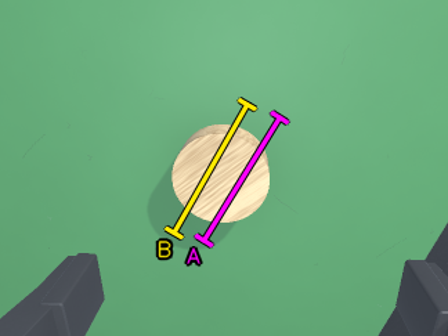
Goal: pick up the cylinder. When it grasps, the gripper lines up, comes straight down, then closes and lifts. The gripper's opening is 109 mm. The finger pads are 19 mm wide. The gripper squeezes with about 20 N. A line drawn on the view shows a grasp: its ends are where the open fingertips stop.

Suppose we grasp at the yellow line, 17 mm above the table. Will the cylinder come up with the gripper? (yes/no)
yes
